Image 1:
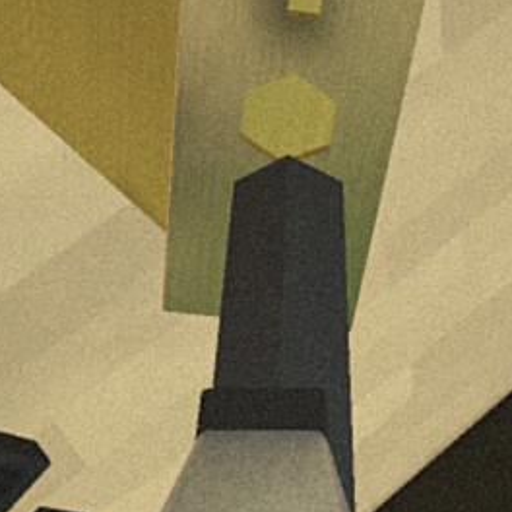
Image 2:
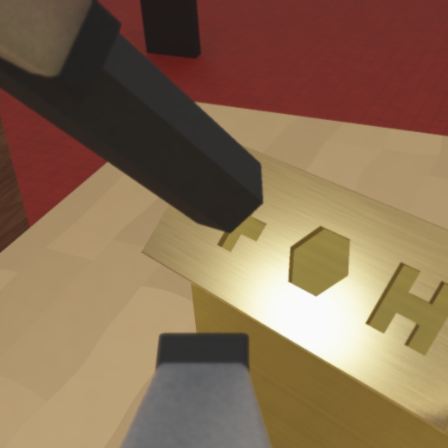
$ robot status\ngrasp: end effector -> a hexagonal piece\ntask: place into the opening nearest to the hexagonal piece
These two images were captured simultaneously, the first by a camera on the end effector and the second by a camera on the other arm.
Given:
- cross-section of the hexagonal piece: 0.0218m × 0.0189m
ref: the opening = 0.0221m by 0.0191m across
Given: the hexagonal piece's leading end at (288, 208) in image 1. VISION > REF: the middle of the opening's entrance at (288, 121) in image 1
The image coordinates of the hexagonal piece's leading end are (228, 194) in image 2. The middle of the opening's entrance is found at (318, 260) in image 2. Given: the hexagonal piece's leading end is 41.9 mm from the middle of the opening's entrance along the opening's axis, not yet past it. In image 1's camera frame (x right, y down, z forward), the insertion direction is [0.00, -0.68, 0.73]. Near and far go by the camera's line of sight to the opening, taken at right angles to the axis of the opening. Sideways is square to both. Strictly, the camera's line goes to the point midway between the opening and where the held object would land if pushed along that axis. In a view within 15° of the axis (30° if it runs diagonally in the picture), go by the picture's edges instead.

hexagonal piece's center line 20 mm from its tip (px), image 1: (286, 278)
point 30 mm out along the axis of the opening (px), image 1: (285, 201)
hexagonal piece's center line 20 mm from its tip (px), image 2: (183, 157)
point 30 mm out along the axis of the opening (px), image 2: (269, 221)
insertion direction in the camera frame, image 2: [0.50, 0.28, 0.82]
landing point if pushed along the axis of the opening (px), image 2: (302, 252)
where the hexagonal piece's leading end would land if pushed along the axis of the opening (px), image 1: (292, 94)
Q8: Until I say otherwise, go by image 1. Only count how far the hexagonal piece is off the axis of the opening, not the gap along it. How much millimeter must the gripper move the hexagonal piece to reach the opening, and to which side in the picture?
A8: 0.7 mm to the left
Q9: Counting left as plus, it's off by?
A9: -0.7 mm
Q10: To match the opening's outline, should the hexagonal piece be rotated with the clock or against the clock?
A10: with
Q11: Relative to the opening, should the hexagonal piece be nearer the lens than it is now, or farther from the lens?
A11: Farther
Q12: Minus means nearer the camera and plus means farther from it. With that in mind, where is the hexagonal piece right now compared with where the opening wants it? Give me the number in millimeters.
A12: -6.2 mm
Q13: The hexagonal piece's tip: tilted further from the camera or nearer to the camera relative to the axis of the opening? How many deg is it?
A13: 0°
